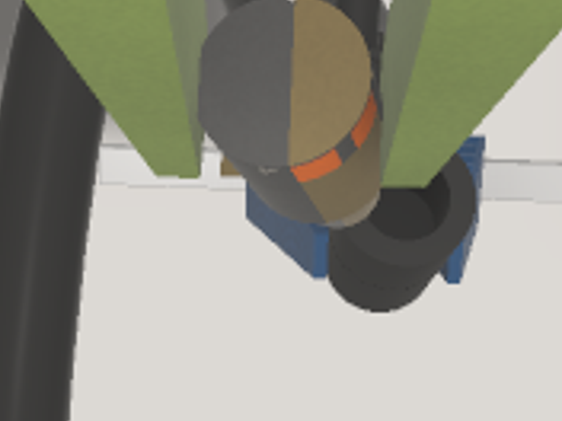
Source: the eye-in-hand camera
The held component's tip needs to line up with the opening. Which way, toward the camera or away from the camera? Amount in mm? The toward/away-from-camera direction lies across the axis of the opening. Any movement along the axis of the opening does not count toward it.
away, 3.9 mm

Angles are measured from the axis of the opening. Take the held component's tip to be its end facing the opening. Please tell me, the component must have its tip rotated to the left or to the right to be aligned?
To the left.

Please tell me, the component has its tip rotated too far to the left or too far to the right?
Too far to the right.
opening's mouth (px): (406, 197)
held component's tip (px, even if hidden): (338, 187)
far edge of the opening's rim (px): (419, 156)
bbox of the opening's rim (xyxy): [361, 154, 450, 240]
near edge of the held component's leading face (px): (326, 225)
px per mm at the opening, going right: 6.4
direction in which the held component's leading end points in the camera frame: [0.18, 0.21, 0.96]
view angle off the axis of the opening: 16.7°
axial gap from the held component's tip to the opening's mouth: 7.1 mm
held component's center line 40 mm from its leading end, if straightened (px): (358, 89)
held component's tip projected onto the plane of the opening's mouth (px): (336, 199)
